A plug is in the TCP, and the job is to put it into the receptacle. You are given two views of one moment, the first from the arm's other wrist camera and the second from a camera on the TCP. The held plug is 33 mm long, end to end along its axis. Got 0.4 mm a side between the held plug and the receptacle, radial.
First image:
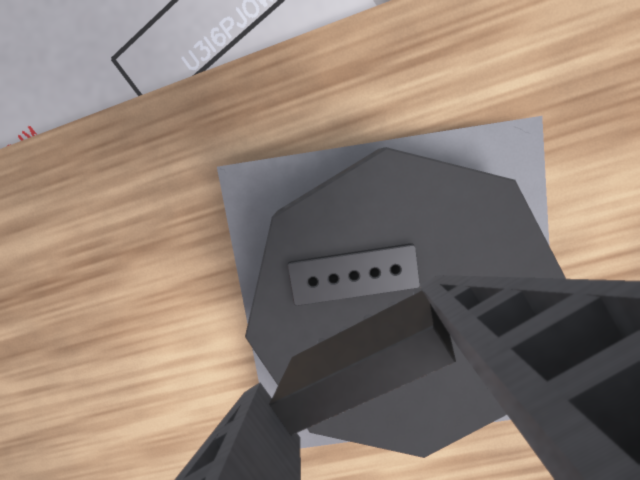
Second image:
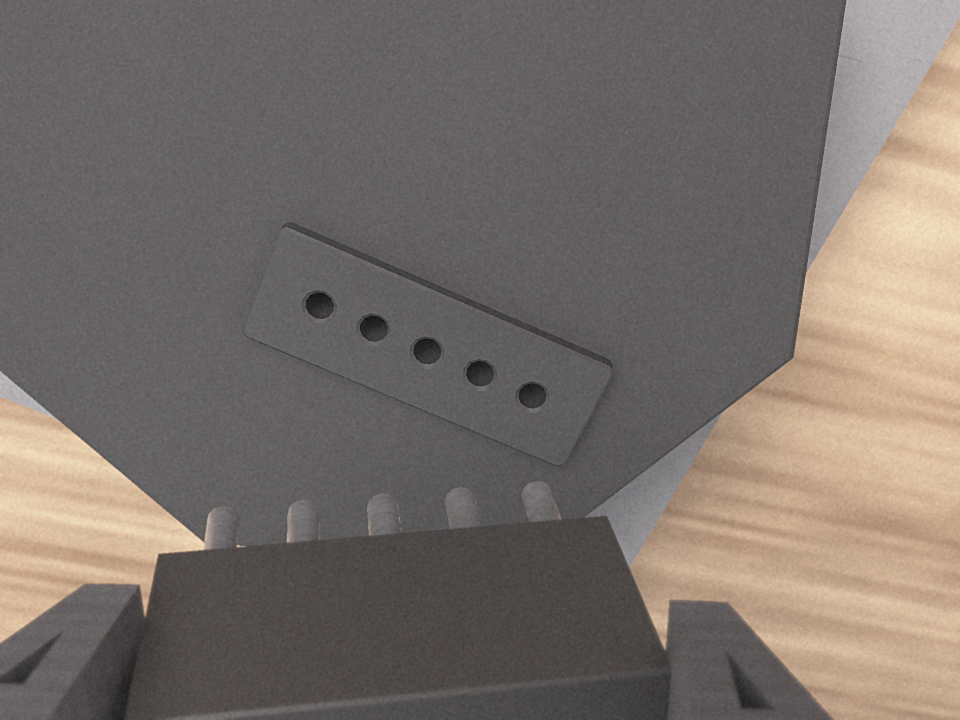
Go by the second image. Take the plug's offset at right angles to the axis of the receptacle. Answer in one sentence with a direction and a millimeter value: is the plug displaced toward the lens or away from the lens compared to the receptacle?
It is displaced 1.1 mm toward the lens.
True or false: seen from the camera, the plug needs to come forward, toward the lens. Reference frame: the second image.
False
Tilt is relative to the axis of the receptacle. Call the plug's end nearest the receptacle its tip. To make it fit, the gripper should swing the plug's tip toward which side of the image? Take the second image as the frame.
Right
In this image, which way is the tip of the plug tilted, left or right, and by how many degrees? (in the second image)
Left, 11 degrees
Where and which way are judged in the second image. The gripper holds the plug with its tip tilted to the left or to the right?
The tip is tilted to the left.
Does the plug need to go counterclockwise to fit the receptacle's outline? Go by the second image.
No
